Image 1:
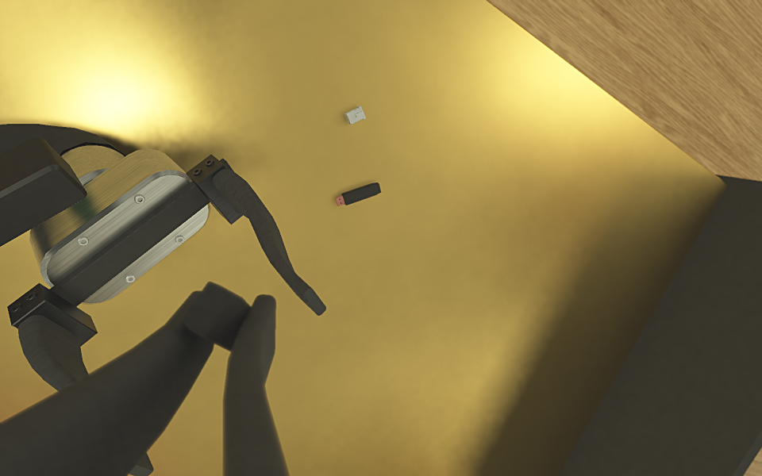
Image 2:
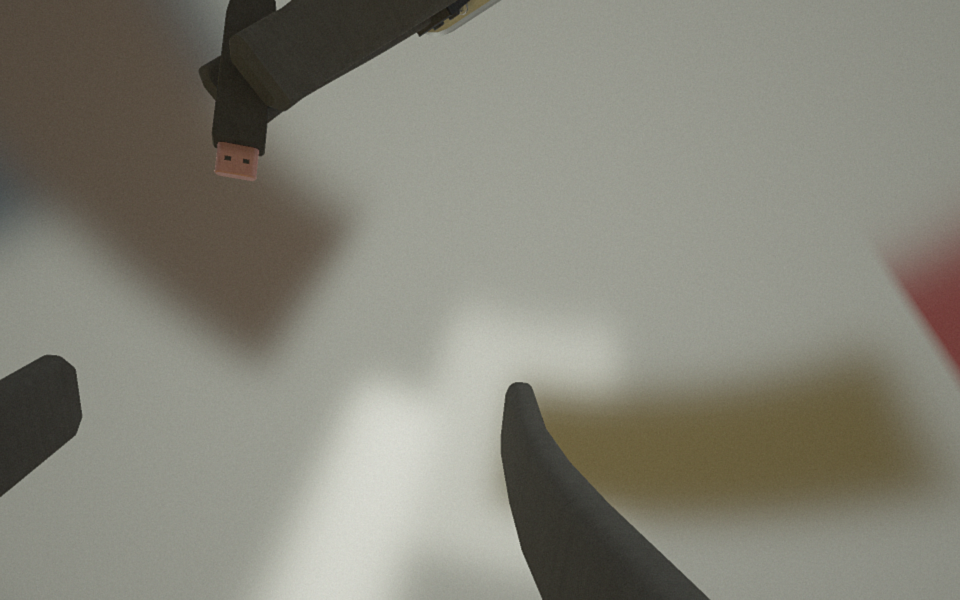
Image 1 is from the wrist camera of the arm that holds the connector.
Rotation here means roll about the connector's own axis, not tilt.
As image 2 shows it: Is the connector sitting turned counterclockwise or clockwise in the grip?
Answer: Counterclockwise
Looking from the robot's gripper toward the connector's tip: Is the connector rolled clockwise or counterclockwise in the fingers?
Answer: Clockwise
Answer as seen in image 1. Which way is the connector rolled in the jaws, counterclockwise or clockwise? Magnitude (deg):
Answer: Clockwise, 26 deg
